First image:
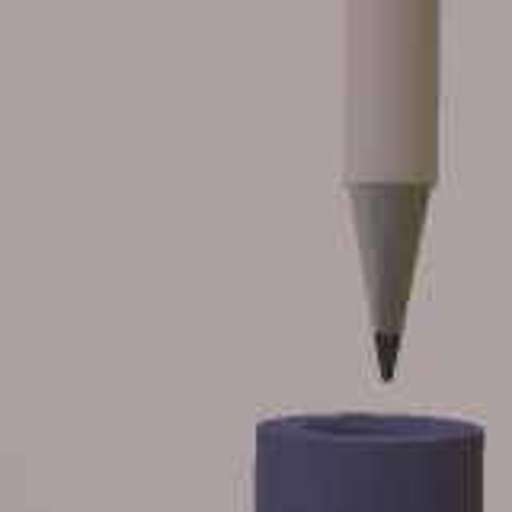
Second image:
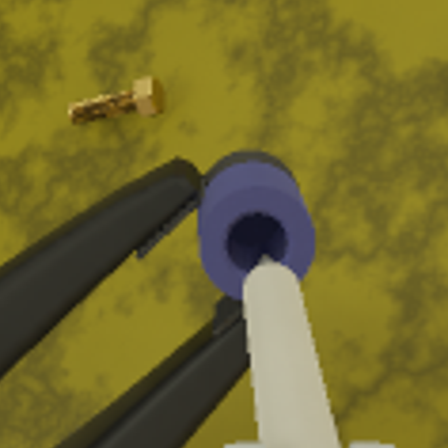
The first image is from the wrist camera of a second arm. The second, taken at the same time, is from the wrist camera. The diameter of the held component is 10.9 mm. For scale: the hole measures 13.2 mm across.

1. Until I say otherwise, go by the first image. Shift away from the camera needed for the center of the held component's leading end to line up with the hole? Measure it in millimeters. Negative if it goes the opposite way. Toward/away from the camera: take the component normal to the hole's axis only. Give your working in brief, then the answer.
The first image: leading end at (387, 382), hole at (370, 426)
The second image: leading end at (265, 257), hole at (257, 245)
Let g be the gap along the axis, d the offset away from the first image's camera, and s the offset to the right in the first image
s ≈ 1.8 mm
In the first image it looks 4.8 mm out along the axis: 0.99 g + 0.12 d = 4.8
In the second image it looks 1.1 mm across the axis (right is positive): 0.87 d + 0.5 s = 1.1
Solving: g = 4.8 mm, d = 0.2 mm
Final answer: -0.2
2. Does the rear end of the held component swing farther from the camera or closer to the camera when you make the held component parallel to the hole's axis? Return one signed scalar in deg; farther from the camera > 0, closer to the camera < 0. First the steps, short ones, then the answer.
If it were straight, the held component would be seen about 85° from end-on
It's seen about 84° from end-on
Its rear end leans 85 - 84 = 1° closer to the camera, so its leading end points farther from the camera
Final answer: +1
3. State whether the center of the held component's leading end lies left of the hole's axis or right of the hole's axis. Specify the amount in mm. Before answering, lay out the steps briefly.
Leading end at (387, 382), hole at (370, 426)
Gap along the axis ≈ 4.8 mm
Pushed straight in, it lands at (386, 426)
Its miss has a component of 16.0 px right
Scale that way ≈ 9.08 px/mm
Offset = 16.0 / 9.08 = 1.8 mm
Final answer: 1.8 mm right
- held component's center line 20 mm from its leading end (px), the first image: (389, 201)
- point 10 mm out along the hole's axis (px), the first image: (371, 335)
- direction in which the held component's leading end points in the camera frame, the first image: [-0.01, 1.00, -0.07]
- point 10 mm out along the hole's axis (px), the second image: (260, 259)
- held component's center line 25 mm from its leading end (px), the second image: (272, 296)
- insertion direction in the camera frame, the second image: [0.00, -0.49, 0.87]
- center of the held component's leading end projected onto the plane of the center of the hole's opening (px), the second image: (263, 250)
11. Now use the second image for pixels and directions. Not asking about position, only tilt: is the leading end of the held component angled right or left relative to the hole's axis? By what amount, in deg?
1° right
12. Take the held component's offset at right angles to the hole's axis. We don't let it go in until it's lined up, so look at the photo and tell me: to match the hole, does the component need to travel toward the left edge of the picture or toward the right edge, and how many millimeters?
Toward the left edge, 1.0 mm
